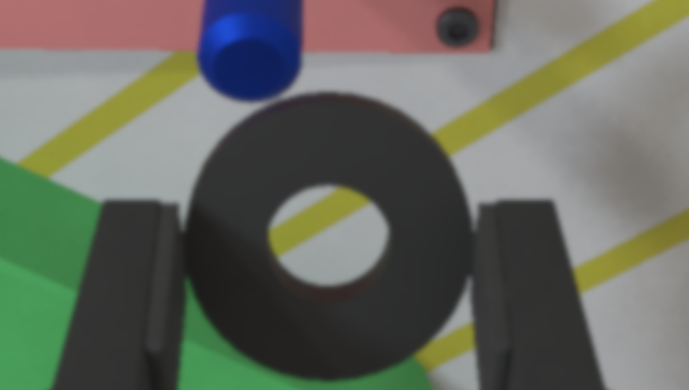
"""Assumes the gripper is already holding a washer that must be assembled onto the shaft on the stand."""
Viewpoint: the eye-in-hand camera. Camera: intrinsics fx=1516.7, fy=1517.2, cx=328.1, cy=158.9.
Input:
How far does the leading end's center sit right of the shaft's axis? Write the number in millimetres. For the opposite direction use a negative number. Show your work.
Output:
Leading end at (328, 228), shaft at (249, 68)
Gap along the axis ≈ 14.8 mm
Pushed straight on, it lands at (327, 151)
Its miss has a component of 81.5 px right
Scale that way ≈ 8.52 px/mm
Offset = 81.5 / 8.52 = 9.6 mm
Answer: 9.6
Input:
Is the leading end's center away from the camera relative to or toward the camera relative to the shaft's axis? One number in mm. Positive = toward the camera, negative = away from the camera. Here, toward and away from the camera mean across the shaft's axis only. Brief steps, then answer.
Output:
Leading end at (328, 228), shaft at (249, 68)
Gap along the axis ≈ 14.8 mm
Pushed straight on, it lands at (327, 151)
Its miss has a component of 80.1 px away from the camera
Scale that way ≈ 7.06 px/mm
Offset = 80.1 / 7.06 = 11.3 mm
Answer: -11.3
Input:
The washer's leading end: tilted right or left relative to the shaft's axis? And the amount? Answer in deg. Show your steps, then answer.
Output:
Leading end at (328, 228)
10 mm back along its center line: (329, 256)
If it were straight, that would be at (328, 287)
The difference has a component of 0.7 px left
At about 9.43 px/mm, that's 0.7 / 9.43 = 0.1 mm
Its back end leans asin(0.1 / 10) = 1° that way, so its leading end points right
Answer: right, 1°
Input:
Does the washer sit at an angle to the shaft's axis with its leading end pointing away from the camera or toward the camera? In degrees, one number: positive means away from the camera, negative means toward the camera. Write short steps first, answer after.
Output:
If it were straight, the washer would be seen about 39° from end-on
It's seen about 17° from end-on
Its back end leans 39 - 17 = 22° toward the camera, so its leading end points away from the camera
Answer: 22
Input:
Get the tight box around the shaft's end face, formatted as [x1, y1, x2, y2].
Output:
[212, 37, 285, 98]
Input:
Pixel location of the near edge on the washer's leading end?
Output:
(334, 90)
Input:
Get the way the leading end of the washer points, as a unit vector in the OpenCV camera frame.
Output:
[-0.01, -0.25, 0.97]
